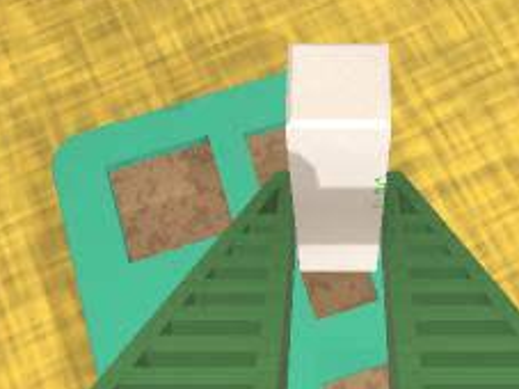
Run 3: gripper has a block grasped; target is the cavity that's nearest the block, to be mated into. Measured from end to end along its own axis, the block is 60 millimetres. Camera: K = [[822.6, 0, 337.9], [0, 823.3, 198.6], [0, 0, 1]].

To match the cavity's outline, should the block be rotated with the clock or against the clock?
against

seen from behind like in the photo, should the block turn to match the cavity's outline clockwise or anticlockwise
anticlockwise

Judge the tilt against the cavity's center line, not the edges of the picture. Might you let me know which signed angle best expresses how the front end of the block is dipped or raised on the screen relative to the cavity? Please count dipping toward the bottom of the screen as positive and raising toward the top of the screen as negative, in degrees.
+8°

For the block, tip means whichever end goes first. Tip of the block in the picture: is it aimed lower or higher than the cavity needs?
lower

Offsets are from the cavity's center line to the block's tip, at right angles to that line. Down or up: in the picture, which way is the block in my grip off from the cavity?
down

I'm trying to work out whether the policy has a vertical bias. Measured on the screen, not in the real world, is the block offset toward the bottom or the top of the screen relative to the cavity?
Bottom

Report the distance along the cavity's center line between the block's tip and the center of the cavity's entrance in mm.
Unclear when looking along the axis: roughly 34 to 57 mm. A side view would help.

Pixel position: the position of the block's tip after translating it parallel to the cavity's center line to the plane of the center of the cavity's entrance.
(342, 283)

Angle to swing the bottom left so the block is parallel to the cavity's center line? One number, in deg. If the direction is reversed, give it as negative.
-2

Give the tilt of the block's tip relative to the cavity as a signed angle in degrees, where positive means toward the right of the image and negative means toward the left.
-2°

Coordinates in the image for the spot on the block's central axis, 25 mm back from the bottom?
(338, 185)

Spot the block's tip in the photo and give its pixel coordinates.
(338, 238)

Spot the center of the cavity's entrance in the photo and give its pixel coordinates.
(337, 279)
